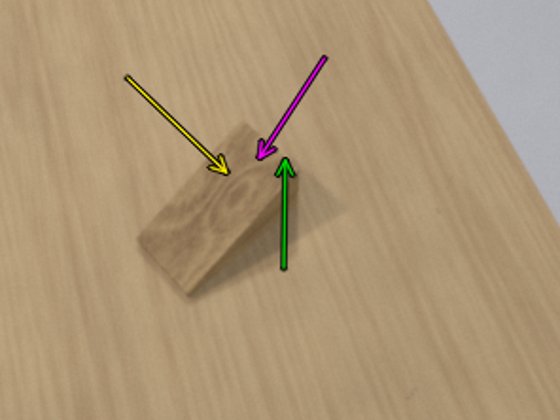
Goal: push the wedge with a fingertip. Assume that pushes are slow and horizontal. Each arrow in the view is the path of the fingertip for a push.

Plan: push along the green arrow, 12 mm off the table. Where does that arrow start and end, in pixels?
From (283, 268) to (285, 160)

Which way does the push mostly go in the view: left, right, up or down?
up

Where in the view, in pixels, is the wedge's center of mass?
(231, 200)

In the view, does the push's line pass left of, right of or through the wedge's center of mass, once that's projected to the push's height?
Right of it

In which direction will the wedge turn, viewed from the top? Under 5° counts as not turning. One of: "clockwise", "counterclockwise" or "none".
counterclockwise
